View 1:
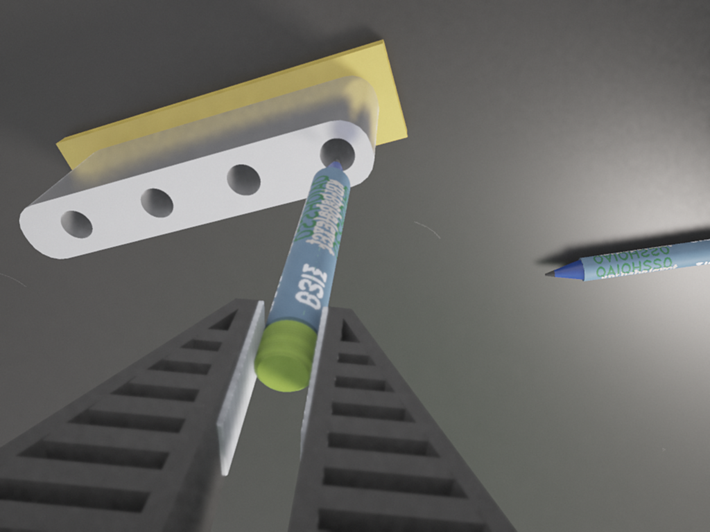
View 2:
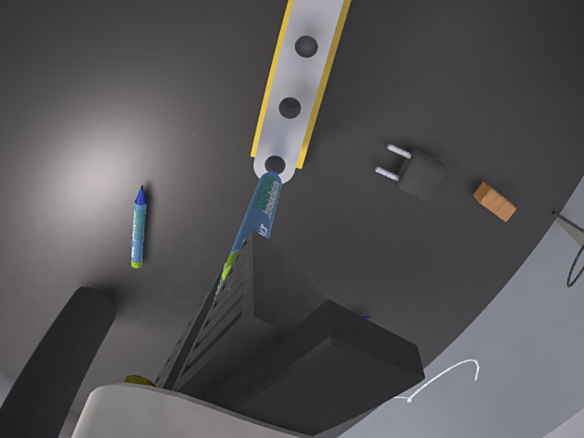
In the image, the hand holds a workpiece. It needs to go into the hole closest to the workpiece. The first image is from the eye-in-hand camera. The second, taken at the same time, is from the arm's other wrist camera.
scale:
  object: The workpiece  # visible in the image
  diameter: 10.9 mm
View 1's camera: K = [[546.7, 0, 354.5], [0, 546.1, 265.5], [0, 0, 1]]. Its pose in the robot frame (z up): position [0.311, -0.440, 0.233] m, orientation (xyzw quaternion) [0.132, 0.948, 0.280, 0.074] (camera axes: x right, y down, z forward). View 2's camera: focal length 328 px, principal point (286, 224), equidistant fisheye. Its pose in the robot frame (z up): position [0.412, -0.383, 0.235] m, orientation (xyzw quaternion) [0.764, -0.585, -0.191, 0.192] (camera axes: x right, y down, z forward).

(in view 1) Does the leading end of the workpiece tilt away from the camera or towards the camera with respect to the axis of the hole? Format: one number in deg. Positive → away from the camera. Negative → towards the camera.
-1

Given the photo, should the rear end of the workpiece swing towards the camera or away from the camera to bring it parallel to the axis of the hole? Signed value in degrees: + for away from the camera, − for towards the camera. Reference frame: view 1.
-1

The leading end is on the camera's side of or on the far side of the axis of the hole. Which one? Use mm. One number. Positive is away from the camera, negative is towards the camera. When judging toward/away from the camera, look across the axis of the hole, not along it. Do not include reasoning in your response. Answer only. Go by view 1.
-1

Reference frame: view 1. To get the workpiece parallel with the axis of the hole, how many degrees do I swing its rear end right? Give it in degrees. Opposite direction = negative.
0
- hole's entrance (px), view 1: (337, 155)
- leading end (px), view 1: (337, 161)
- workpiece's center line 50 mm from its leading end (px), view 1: (314, 249)
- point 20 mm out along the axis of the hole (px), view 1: (330, 181)
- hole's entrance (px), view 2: (275, 165)
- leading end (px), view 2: (274, 170)
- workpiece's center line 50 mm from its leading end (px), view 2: (259, 215)
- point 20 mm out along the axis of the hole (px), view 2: (271, 179)
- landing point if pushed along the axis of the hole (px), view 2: (275, 166)
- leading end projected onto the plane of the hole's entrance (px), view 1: (339, 153)
